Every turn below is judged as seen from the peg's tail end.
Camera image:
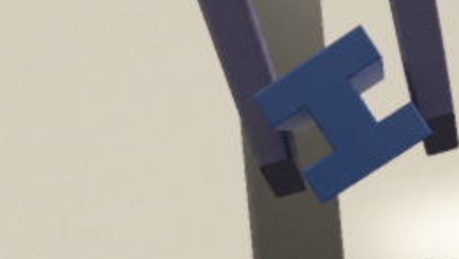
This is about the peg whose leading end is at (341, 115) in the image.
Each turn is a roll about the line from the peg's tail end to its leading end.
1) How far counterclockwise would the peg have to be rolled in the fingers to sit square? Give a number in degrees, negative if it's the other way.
17

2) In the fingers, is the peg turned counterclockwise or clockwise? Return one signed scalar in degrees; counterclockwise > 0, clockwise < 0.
-17
